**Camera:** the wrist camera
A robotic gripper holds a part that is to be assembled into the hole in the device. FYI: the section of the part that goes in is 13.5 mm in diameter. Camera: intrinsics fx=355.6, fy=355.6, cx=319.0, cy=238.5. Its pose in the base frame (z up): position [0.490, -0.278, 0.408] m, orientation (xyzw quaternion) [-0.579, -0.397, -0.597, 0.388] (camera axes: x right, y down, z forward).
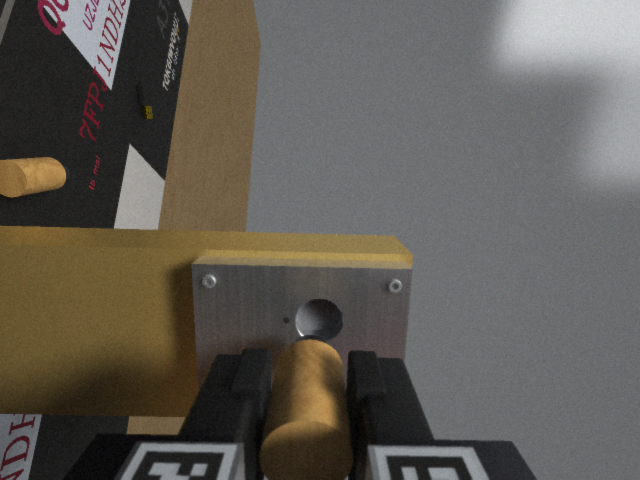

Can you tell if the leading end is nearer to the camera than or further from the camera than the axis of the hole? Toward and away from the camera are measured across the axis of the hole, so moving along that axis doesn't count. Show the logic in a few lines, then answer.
Leading end at [310, 353], hole at [319, 320]
Gap along the axis ≈ 10.3 mm
Pushed straight in, it lands at [310, 337]
Its miss has a component of 16.3 px further from the camera
Scale that way ≈ 2.77 px/mm
Offset = 16.3 / 2.77 = 5.9 mm
=> further

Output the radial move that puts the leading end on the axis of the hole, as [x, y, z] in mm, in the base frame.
[-5.8, 1.0, 2.7]

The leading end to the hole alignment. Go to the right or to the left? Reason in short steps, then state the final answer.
Leading end at [310, 353], hole at [319, 320]
Gap along the axis ≈ 10.3 mm
Pushed straight in, it lands at [310, 337]
Its miss has a component of 8.5 px to the left
Scale that way ≈ 3.01 px/mm
Offset = 8.5 / 3.01 = 2.8 mm
=> right

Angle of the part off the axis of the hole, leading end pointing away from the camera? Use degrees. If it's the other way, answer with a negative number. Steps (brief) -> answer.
If it were straight, the part would be seen about 31° from end-on
It's seen about 33° from end-on
Its back end leans 33 - 31 = 2° further from the camera, so its leading end points nearer to the camera
=> -2

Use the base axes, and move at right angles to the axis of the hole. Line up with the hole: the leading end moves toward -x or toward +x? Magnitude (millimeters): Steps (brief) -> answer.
Move to the right ≈ 2.8 mm, along [-0.01, 0.00, 1.00]
Move further from the camera ≈ -5.9 mm, along [0.99, -0.17, 0.01]
x: 2.8 × -0.01 + -5.9 × 0.99 = -5.9 mm
=> -x, 5.9 mm

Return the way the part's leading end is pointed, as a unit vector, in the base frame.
[0.13, 0.99, 0.00]

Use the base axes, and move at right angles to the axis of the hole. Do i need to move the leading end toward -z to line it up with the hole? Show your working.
Move to the right ≈ 2.8 mm, along [-0.01, 0.00, 1.00]
Move further from the camera ≈ -5.9 mm, along [0.99, -0.17, 0.01]
z: 2.8 × 1.0 + -5.9 × 0.01 = 2.7 mm
=> no

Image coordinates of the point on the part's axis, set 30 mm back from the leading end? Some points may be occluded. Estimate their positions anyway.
[307, 430]

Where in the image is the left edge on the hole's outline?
[296, 320]

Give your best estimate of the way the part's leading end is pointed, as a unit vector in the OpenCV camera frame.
[-0.01, -0.26, 0.97]

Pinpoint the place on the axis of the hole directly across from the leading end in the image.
[319, 335]
